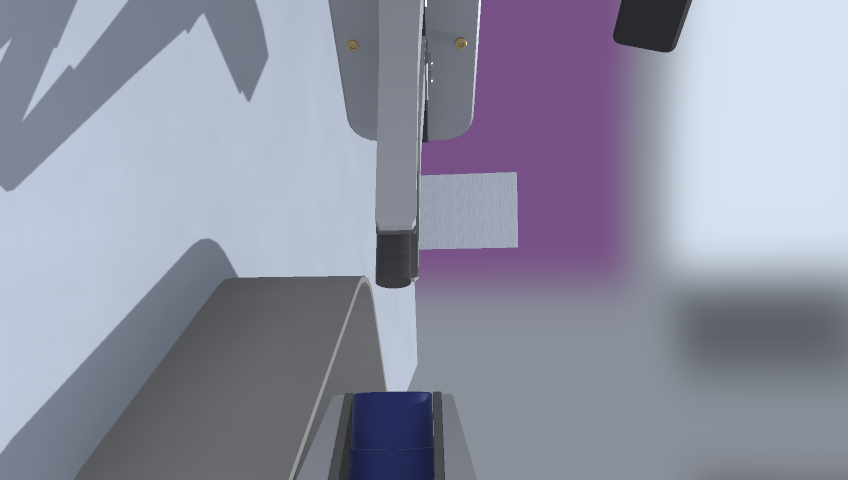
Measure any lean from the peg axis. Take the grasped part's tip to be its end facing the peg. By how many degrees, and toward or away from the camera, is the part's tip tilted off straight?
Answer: 7 degrees, toward the camera.
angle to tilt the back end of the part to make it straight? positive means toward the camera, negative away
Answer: +7°
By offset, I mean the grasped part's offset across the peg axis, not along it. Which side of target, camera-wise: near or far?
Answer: Near.
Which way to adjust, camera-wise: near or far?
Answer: Far.
